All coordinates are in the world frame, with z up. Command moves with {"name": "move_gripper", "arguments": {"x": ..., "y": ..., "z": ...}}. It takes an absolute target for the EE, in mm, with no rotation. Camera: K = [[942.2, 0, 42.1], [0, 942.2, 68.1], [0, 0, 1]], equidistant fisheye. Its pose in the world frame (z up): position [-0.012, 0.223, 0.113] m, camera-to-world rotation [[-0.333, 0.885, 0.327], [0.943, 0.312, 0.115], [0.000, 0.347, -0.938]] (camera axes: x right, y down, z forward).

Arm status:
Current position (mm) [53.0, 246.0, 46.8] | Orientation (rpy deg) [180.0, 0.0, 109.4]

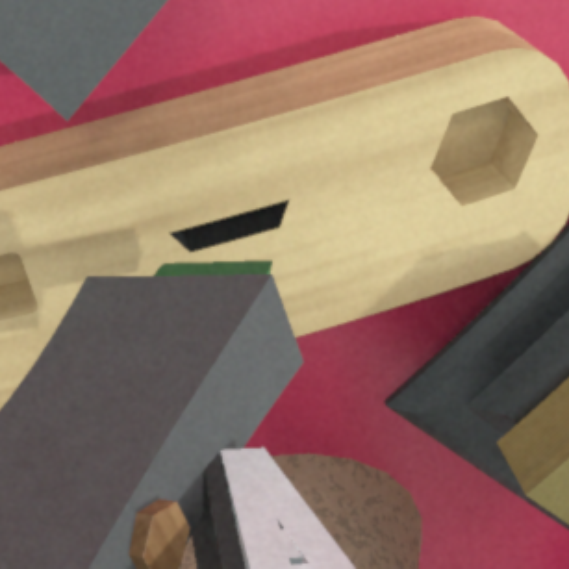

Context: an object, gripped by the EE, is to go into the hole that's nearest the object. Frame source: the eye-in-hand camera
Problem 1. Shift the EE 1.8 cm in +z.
{"name": "move_gripper", "arguments": {"x": 53.0, "y": 246.0, "z": 64.8}}
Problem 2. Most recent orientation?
[180.0, 0.0, 109.4]
